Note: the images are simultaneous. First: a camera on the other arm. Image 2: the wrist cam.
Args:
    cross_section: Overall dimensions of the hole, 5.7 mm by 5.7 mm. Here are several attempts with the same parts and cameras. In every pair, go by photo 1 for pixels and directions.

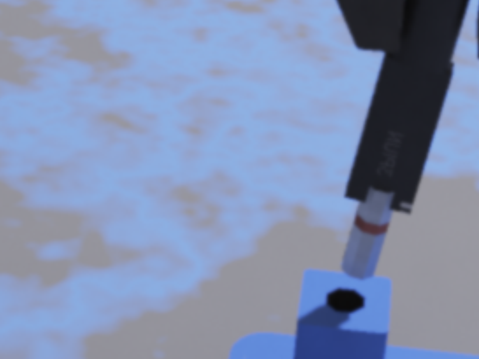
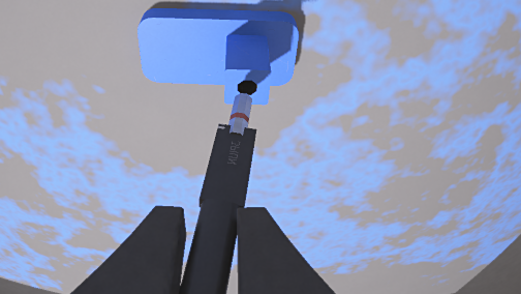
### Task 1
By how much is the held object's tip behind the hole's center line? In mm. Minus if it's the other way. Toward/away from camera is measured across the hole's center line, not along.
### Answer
-0.9
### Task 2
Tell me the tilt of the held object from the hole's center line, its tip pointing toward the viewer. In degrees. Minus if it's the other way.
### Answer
-0.1
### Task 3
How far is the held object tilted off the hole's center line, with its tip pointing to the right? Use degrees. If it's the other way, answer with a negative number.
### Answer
-8.4
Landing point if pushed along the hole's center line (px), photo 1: (353, 305)
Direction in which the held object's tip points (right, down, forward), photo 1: [-0.24, 0.90, 0.37]
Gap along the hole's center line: 6.4 mm

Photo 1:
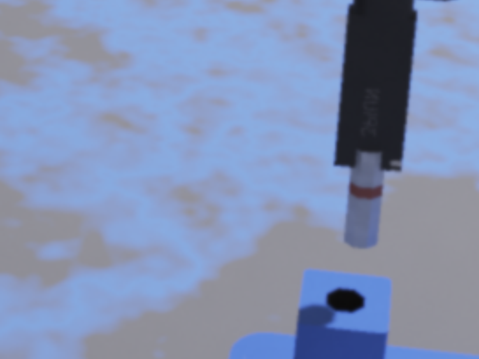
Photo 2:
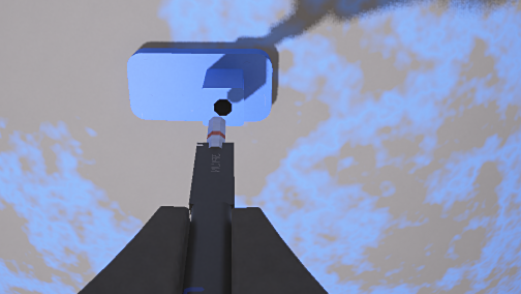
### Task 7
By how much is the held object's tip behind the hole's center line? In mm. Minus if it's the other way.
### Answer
0.2
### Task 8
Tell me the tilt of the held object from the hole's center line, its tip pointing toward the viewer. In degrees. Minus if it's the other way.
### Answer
5.1
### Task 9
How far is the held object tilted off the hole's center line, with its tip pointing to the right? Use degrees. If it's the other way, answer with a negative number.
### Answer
0.9
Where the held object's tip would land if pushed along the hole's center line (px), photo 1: (353, 300)
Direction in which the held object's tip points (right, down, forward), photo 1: [-0.09, 0.96, 0.28]
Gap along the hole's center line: 10.8 mm

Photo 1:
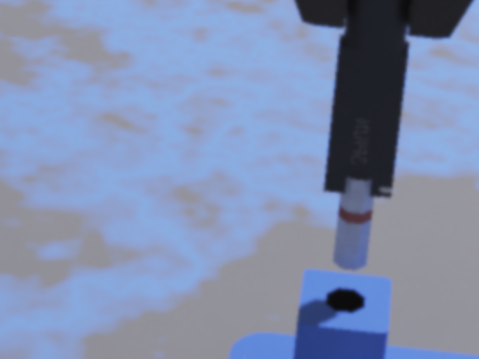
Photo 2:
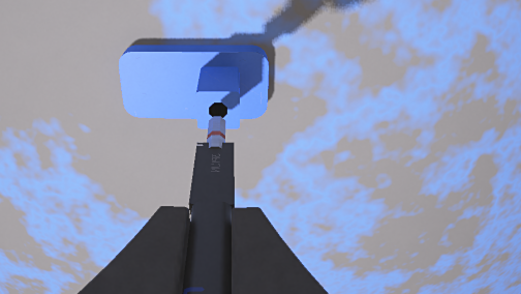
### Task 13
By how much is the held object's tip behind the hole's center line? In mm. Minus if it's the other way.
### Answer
0.0
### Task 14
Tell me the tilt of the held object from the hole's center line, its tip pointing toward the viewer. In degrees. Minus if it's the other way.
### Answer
0.0
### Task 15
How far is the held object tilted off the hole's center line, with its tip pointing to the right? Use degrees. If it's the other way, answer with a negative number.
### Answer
0.0
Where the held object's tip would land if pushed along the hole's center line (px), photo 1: (345, 300)
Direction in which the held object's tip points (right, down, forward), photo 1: [-0.10, 0.92, 0.37]
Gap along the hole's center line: 7.2 mm

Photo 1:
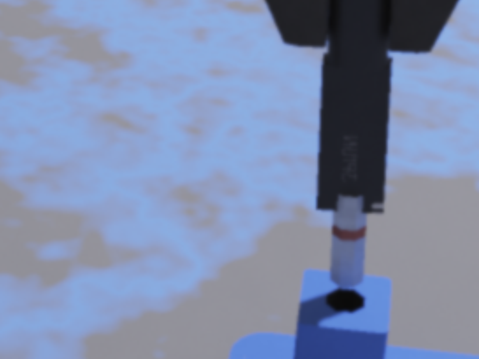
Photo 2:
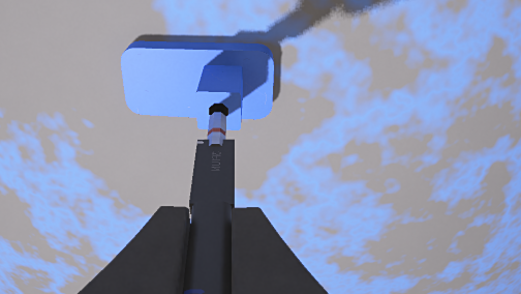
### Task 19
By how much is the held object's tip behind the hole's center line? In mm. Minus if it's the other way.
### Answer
0.3
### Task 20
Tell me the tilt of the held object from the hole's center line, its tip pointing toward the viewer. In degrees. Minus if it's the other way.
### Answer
0.8
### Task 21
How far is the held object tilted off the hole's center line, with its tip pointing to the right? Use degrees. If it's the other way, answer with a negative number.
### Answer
3.0
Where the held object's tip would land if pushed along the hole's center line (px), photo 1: (344, 299)
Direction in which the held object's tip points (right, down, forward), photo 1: [-0.05, 0.93, 0.35]
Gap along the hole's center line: 3.9 mm
